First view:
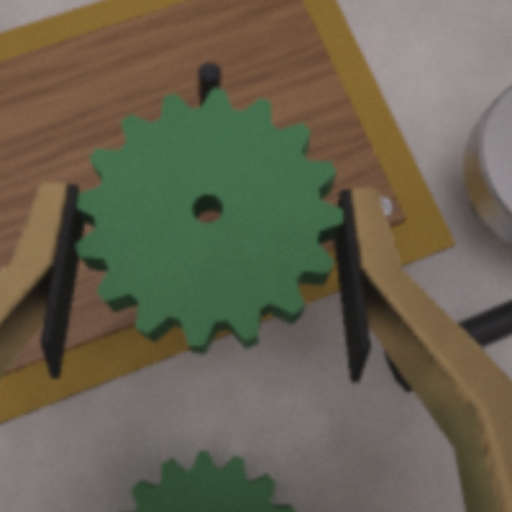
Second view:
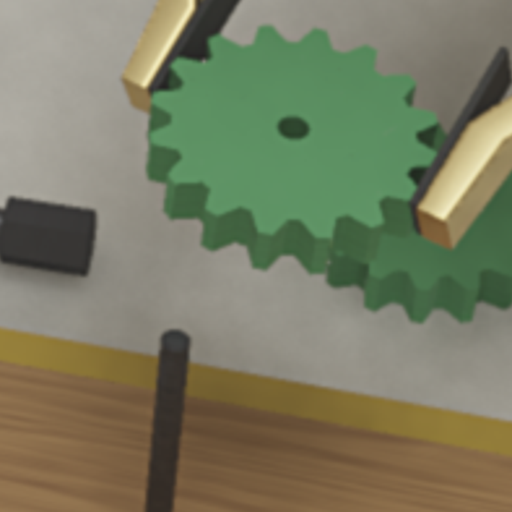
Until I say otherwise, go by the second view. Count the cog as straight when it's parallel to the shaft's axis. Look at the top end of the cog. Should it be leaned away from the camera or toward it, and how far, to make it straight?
Away from the camera, 4.4 degrees

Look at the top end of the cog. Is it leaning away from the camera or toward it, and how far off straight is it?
Toward the camera, 4.4 degrees

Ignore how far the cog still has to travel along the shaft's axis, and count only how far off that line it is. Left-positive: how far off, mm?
-14.9 mm

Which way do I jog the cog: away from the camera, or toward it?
toward

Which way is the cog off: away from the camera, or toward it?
away
